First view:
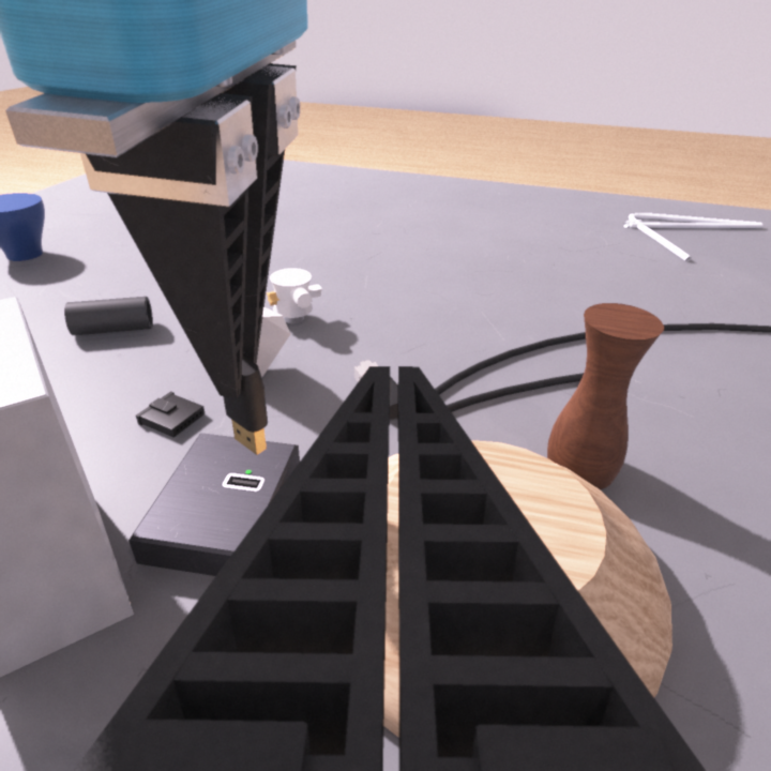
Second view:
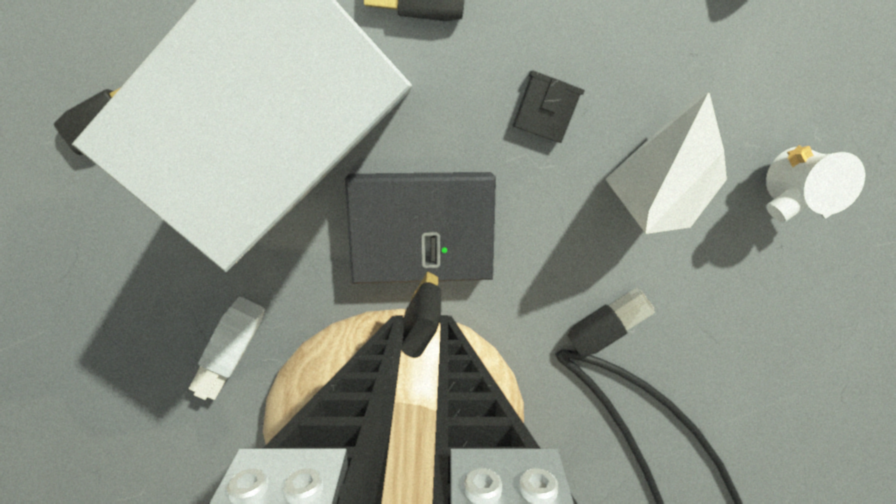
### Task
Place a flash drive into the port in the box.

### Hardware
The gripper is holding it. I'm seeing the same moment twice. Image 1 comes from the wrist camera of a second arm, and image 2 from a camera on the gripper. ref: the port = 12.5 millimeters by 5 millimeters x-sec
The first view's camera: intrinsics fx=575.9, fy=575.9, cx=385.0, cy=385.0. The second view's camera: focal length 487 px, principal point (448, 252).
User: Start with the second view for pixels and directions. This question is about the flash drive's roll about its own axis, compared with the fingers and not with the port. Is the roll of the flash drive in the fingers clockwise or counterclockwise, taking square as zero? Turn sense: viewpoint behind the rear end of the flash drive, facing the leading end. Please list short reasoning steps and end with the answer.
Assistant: Across its leading end, its midline runs from (419, 284) to (430, 290)
Square in the fingers, that would run from (418, 287) to (431, 287)
So it's rolled about 30° clockwise
Answer: Clockwise
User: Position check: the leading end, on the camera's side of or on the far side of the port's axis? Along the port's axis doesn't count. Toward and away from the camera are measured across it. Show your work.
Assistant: The second view: leading end at (424, 287), port at (431, 250)
The first view: leading end at (250, 443), port at (243, 482)
Let g be the gap along the axis, d the offset away from the second view's camera, and s the offset to the right in the second view
s ≈ -3.8 mm
In the second view it looks 12.9 mm out along the axis: 0.31 g + 0.95 d + 0.03 s = 12.9
In the first view it looks 12.6 mm out along the axis: 0.73 g - 0.26 d + 0.63 s = 12.6
Solving: g = 22.8 mm, d = 6.3 mm
Answer: Far side
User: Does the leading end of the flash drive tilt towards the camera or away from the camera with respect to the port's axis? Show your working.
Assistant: Leading end at (424, 287)
30 mm back along its center line: (420, 329)
If it were straight, that would be at (427, 325)
The difference has a component of 3.6 px away from the camera
At about 3.0 px/mm, that's 3.6 / 3.0 = 1.2 mm
Its rear end leans asin(1.2 / 30) = 2° that way, so its leading end points towards the camera
Answer: Towards
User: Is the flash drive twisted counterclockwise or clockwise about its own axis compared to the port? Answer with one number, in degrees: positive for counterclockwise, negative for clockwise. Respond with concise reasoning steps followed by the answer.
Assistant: Across its leading end, its midline runs from (419, 284) to (430, 290)
Matched to the port, that would run from (418, 287) to (431, 287)
So it's rolled about 30° clockwise
Answer: -30
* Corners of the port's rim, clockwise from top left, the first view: (230, 475), (261, 479), (257, 489), (225, 484)
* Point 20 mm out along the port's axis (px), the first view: (236, 441)
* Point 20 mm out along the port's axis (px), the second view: (433, 267)
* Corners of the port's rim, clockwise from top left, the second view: (424, 235), (437, 235), (437, 264), (425, 265)
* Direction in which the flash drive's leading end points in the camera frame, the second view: [0.00, -0.35, 0.94]
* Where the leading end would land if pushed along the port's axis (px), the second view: (423, 266)
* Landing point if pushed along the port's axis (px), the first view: (257, 490)
